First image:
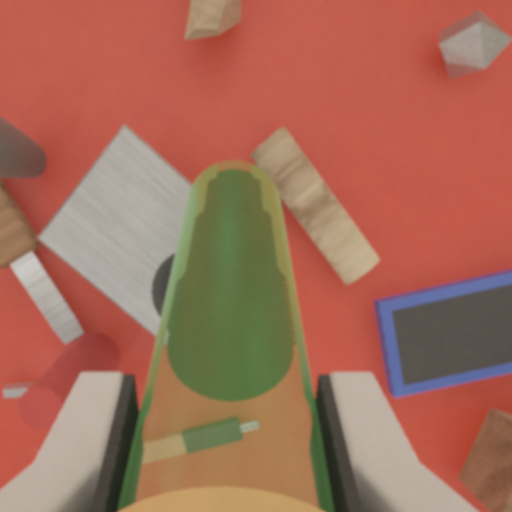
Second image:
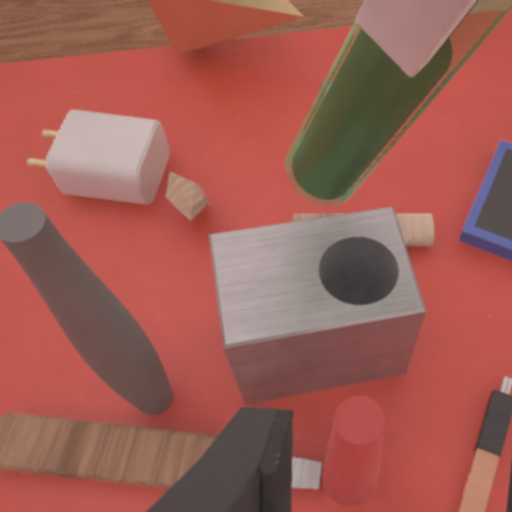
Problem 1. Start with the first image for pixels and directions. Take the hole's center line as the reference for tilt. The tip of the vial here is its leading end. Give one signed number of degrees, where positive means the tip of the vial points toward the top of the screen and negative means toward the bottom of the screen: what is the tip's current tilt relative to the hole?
22
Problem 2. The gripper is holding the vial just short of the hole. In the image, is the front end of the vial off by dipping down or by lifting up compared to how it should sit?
up
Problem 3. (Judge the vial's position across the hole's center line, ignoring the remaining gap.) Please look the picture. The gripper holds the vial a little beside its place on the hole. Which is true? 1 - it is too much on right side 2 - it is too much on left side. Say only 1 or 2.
1
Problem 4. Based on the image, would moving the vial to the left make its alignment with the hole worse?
No
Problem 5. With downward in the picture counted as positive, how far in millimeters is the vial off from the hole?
-27 mm
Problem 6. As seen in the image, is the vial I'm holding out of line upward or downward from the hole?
upward
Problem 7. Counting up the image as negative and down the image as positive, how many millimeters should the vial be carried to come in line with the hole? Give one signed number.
+27 mm
